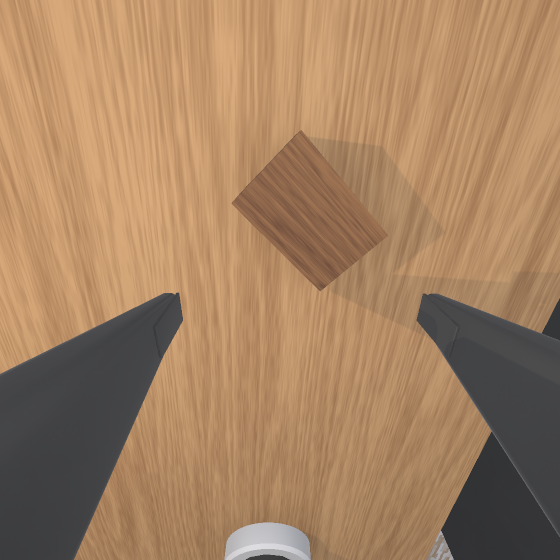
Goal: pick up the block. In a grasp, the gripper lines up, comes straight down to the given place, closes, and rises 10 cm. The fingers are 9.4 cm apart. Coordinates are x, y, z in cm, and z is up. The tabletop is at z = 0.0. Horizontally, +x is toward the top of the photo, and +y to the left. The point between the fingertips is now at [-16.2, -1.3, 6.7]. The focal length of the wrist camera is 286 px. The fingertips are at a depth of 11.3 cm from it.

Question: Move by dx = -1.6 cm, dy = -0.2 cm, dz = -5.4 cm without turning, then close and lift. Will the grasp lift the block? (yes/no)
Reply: no
